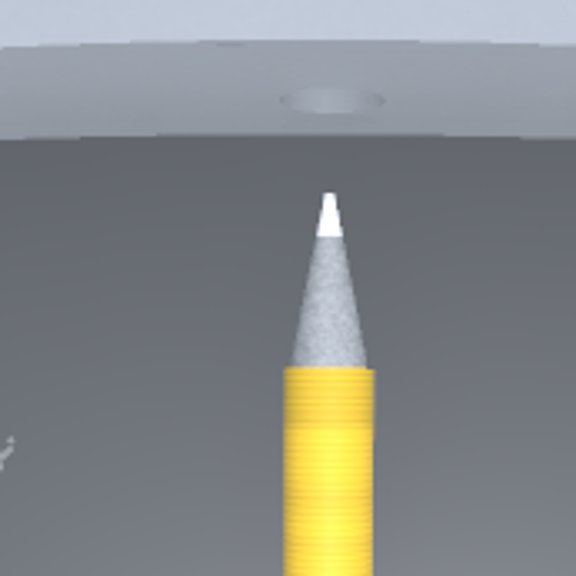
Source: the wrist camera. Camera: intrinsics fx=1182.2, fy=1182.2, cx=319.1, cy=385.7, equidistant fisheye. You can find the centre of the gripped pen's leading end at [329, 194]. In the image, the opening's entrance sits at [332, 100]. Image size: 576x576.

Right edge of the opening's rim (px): [385, 101]
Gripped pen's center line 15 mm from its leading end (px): [328, 364]
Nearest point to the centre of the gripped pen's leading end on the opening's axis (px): [332, 172]
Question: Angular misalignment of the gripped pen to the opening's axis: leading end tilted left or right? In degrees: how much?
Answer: 0 degrees
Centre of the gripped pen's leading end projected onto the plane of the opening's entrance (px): [329, 129]
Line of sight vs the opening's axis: 76 degrees
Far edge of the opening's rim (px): [332, 113]
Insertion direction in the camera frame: [0.00, -1.00, 0.01]
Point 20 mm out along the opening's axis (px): [332, 350]
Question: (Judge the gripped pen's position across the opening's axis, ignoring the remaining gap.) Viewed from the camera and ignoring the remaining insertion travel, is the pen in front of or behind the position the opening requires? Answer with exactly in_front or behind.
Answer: behind
